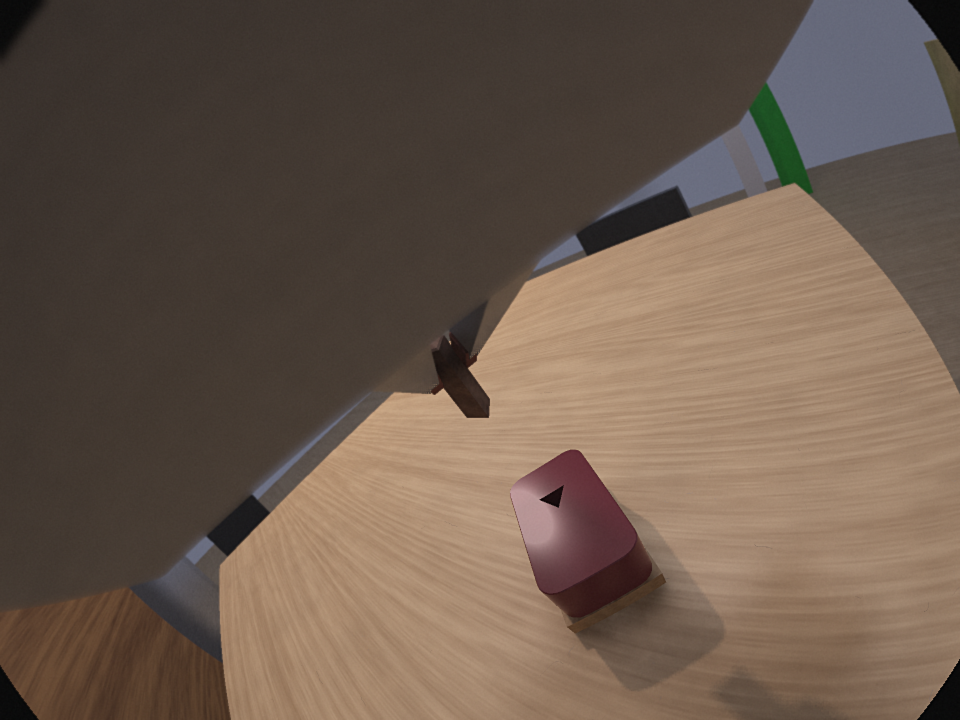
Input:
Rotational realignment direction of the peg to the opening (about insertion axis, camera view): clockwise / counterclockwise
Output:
clockwise

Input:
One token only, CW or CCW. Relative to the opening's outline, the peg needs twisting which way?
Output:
CW

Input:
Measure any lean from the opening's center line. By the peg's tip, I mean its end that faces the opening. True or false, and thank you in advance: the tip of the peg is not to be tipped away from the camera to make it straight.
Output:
True

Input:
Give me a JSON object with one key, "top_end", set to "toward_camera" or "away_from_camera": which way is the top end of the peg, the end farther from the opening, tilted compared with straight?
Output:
{"top_end": "toward_camera"}

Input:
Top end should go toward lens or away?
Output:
away

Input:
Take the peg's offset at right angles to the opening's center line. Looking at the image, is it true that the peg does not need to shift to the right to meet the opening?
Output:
No
